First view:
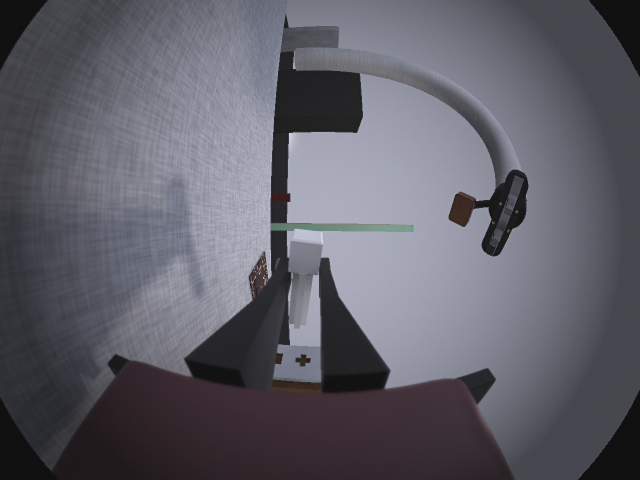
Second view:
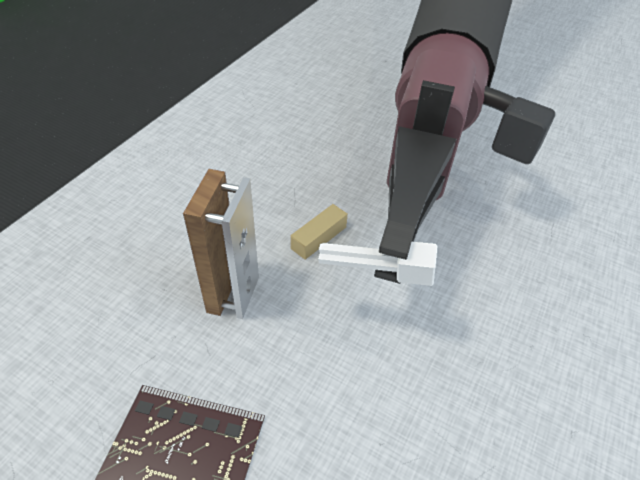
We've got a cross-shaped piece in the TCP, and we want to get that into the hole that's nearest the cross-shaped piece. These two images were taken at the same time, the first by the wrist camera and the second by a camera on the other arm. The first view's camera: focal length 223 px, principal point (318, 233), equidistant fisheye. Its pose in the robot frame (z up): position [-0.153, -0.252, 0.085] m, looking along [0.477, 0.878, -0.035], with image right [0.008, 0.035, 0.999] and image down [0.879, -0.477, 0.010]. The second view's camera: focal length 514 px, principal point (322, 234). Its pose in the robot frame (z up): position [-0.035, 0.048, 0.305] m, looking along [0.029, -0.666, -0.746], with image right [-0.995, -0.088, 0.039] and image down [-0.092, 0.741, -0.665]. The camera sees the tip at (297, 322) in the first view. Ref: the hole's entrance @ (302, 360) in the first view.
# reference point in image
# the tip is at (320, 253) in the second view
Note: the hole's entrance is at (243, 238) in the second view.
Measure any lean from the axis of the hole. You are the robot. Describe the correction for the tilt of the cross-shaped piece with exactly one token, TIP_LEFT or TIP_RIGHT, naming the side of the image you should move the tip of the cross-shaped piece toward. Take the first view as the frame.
TIP_RIGHT
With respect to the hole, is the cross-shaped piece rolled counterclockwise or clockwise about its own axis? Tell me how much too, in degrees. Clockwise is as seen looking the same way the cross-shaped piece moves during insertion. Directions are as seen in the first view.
counterclockwise, 2°
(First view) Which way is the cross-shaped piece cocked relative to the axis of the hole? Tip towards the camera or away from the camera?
away
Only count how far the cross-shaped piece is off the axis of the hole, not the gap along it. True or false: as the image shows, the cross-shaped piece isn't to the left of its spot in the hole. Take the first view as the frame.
False
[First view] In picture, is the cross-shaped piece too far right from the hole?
No
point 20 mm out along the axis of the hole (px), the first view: (301, 345)
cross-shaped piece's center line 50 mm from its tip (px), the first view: (304, 262)
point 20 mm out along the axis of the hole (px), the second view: (274, 244)
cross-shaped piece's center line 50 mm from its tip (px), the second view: (403, 261)
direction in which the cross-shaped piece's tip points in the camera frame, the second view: [-0.97, -0.09, 0.22]
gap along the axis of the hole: 48.4 mm
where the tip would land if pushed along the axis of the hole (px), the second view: (244, 237)
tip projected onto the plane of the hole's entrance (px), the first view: (300, 361)
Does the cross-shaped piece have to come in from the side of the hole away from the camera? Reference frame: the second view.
Yes
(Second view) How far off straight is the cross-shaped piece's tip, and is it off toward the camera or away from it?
6°, away from the camera
